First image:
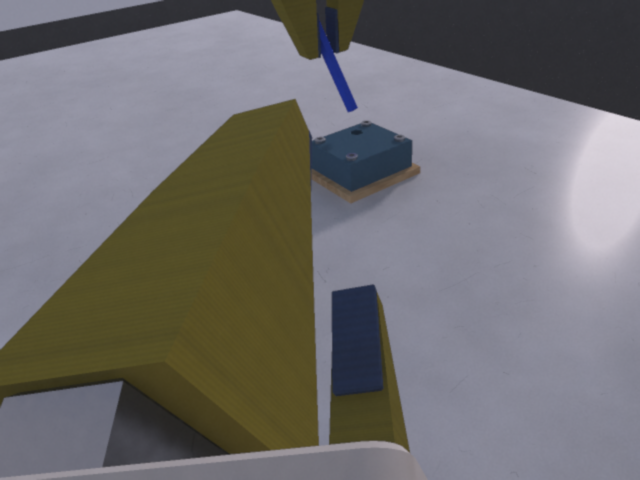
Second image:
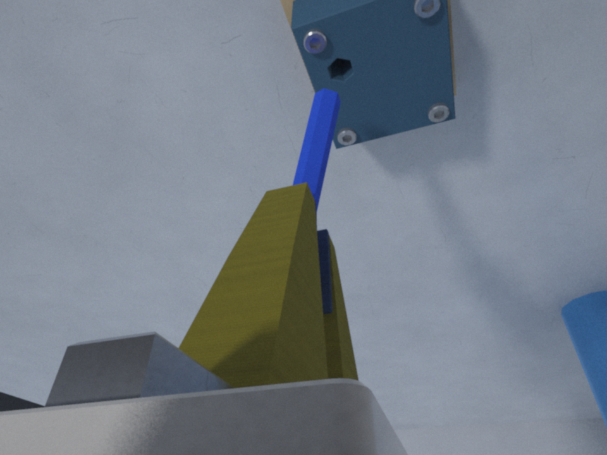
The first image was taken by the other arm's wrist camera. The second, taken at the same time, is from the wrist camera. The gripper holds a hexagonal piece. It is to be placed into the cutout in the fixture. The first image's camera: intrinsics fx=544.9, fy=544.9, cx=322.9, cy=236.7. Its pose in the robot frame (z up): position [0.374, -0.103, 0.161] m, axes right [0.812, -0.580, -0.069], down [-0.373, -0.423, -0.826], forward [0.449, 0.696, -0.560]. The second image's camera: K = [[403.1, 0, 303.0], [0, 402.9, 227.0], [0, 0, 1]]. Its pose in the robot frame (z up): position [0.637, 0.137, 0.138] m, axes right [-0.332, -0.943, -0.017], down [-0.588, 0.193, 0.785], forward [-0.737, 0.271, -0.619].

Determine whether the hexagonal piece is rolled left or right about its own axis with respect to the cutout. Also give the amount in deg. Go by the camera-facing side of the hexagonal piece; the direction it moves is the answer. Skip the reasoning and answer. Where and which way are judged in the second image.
right, 2°
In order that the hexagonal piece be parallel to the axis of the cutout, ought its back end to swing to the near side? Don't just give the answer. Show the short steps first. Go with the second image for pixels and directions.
If it were straight, the hexagonal piece would be seen about 34° from end-on
It's seen about 53° from end-on
Its back end leans 53 - 34 = 19° to the far side, so its tip points to the near side
Final answer: yes
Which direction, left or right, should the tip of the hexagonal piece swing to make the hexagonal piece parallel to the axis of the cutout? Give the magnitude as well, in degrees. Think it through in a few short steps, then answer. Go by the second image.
Tip at (327, 97)
20 mm back along its center line: (314, 157)
If it were straight, that would be at (329, 142)
The difference has a component of 16.9 px left
At about 3.75 px/mm, that's 16.9 / 3.75 = 4.5 mm
Its back end leans asin(4.5 / 20) = 13° that way, so its tip points right
Final answer: left, 13°
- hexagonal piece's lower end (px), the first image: (352, 109)
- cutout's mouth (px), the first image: (356, 132)
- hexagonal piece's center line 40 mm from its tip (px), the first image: (325, 48)
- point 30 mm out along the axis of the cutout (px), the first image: (354, 85)
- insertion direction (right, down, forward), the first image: [0.07, 0.83, 0.56]
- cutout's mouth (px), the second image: (340, 70)
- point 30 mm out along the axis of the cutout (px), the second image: (345, 132)
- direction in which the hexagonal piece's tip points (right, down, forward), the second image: [0.21, -0.92, 0.32]
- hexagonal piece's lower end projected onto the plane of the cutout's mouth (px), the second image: (327, 72)
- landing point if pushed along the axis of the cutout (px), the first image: (353, 129)
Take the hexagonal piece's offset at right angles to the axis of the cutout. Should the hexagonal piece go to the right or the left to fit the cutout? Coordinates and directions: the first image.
It should go to the right.
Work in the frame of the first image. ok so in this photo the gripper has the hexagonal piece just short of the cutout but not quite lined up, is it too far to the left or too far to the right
too far to the left
